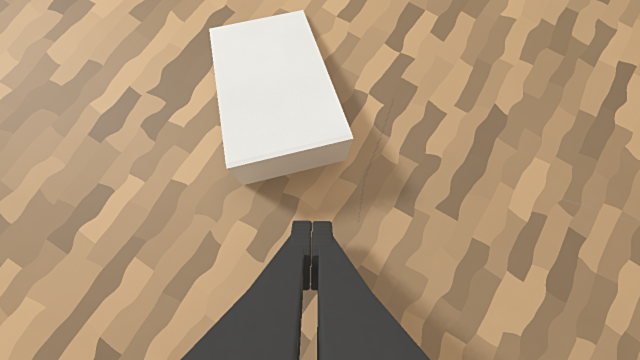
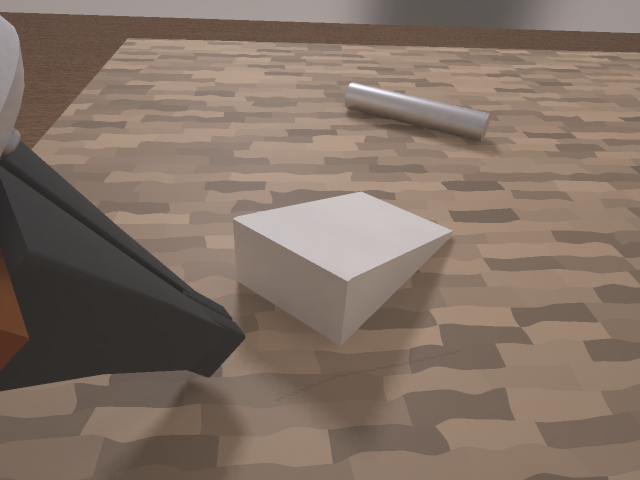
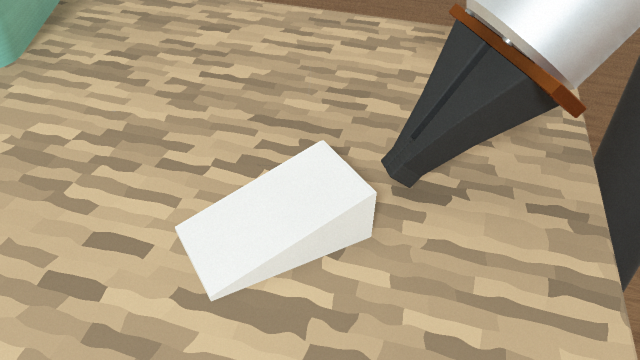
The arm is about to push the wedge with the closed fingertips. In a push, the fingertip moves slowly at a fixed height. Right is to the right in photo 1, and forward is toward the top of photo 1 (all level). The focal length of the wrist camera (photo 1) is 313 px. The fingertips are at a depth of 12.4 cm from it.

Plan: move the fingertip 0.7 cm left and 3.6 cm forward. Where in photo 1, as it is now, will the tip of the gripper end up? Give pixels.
(294, 152)

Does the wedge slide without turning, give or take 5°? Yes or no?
Yes

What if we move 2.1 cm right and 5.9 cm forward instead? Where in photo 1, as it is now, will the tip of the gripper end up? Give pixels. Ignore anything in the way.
(360, 102)
